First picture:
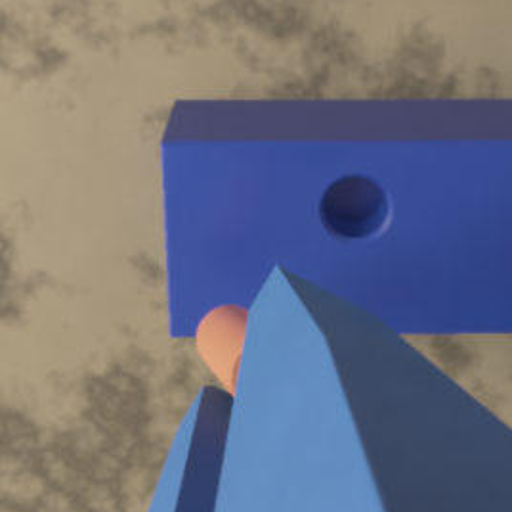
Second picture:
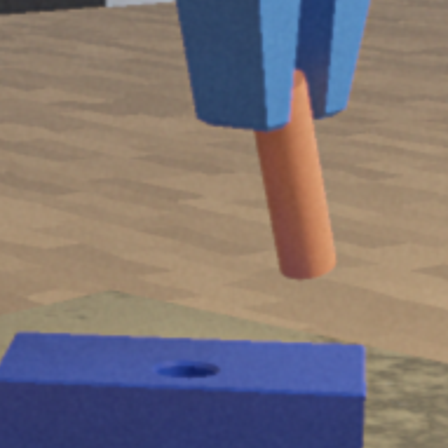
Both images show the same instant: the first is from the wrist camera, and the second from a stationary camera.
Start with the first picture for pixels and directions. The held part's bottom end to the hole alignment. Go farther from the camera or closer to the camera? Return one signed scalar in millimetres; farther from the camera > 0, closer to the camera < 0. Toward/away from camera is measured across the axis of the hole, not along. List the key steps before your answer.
The first picture: tip at [229, 338], hole at [356, 209]
The second picture: tip at [307, 264], hole at [186, 369]
Let g be the gap along the axis, d the offset away from the first picture's camera, and s the offset to the right in the first picture
s ≈ -23.8 mm
In the first picture it looks 17.2 mm out along the axis: 0.34 g + 0.93 d + 0.16 s = 17.2
In the second picture it looks 21.8 mm out along the axis: 0.97 g + 0.26 d = 21.8
Solving: g = 18.2 mm, d = 15.9 mm
Answer: -15.9
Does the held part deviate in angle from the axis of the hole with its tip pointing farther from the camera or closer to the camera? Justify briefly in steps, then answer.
Tip at [229, 338]
10 mm back along its center line: [238, 346]
If it were straight, that would be at [227, 365]
The difference has a component of 16.3 px closer to the camera
At about 5.46 px/mm, that's 16.3 / 5.46 = 3.0 mm
Its back end leans asin(3.0 / 10) = 17° that way, so its tip points farther from the camera
Answer: farther
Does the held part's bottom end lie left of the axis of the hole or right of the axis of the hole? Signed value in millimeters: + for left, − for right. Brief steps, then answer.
Tip at [229, 338], hole at [356, 209]
Gap along the axis ≈ 18.4 mm
Pushed straight in, it lands at [233, 295]
Its miss has a component of 127.1 px left
Scale that way ≈ 5.35 px/mm
Offset = 127.1 / 5.35 = 23.8 mm
Answer: 23.8
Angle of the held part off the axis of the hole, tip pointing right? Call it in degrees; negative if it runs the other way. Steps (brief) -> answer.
Tip at [229, 338]
10 mm back along its center line: [238, 346]
If it were straight, that would be at [227, 365]
The difference has a component of 12.0 px right
At about 6.07 px/mm, that's 12.0 / 6.07 = 2.0 mm
Its back end leans asin(2.0 / 10) = 12° that way, so its tip points left
Answer: -12
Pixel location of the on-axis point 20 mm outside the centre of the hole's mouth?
[364, 248]
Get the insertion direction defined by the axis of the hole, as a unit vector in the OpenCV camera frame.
[-0.05, -0.36, 0.93]
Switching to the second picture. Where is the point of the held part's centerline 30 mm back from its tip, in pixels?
[284, 134]
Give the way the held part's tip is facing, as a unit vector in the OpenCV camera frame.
[0.23, 0.82, 0.53]
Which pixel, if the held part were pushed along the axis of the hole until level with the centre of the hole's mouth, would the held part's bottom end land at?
[304, 352]
